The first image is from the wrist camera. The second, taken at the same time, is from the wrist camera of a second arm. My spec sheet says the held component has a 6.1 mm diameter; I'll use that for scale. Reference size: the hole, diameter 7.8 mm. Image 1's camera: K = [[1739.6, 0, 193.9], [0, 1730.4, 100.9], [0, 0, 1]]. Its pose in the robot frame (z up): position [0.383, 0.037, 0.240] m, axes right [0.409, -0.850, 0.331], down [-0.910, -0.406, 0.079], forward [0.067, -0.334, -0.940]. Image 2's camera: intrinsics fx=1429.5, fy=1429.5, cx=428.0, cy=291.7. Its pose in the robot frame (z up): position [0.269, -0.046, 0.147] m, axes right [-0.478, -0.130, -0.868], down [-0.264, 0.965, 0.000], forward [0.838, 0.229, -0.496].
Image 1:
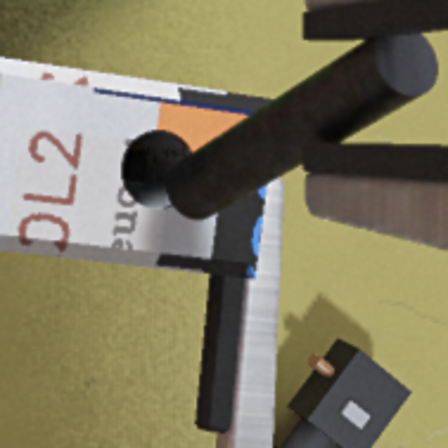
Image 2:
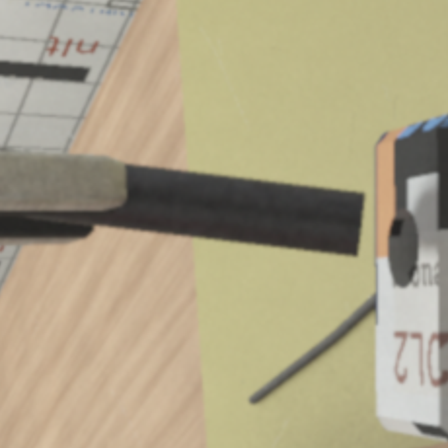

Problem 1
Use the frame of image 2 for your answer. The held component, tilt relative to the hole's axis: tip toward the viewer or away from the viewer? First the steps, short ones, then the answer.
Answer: If it were straight, the held component would be seen about 68° from end-on
It's seen about 89° from end-on
Its rear end leans 89 - 68 = 21° away from the viewer, so its tip points toward the viewer
=> toward

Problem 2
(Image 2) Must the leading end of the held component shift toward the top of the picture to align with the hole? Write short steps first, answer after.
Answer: Tip at (361, 224), hole at (402, 248)
Gap along the axis ≈ 4.9 mm
Pushed straight in, it lands at (409, 225)
Its miss has a component of 22.5 px toward the top of the picture
Scale that way ≈ 10.45 px/mm
Offset = 22.5 / 10.45 = 2.2 mm
=> no

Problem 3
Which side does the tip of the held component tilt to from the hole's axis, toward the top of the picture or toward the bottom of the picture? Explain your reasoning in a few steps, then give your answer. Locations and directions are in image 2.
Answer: Tip at (361, 224)
20 mm back along its center line: (147, 198)
If it were straight, that would be at (150, 221)
The difference has a component of 23.3 px toward the top of the picture
At about 11.07 px/mm, that's 23.3 / 11.07 = 2.1 mm
Its rear end leans asin(2.1 / 20) = 6° that way, so its tip points toward the bottom of the picture
=> down

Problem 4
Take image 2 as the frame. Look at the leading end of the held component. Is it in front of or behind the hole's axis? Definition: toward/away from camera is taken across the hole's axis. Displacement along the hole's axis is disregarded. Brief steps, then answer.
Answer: Image 2: tip at (361, 224), hole at (402, 248)
Image 1: tip at (193, 189), hole at (158, 169)
Let g be the gap along the axis, d the offset away from image 2's camera, and s the offset downward in image 2
s ≈ -2.2 mm
In image 2 it looks 3.9 mm out along the axis: 0.92 g + 0.4 d = 3.9
In image 1 it looks 1.6 mm across the axis (down is positive): -0.99 d - 0.11 s = 1.6
Solving: g = 4.8 mm, d = -1.4 mm
=> in front
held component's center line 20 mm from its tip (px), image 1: (306, 120)
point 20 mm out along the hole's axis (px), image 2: (199, 245)
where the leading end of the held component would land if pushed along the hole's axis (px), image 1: (176, 187)

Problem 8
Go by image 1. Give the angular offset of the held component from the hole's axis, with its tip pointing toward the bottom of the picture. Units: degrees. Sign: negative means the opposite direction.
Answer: +20

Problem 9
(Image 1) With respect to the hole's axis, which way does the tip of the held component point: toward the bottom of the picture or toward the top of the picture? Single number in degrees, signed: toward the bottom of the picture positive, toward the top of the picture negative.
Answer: +20
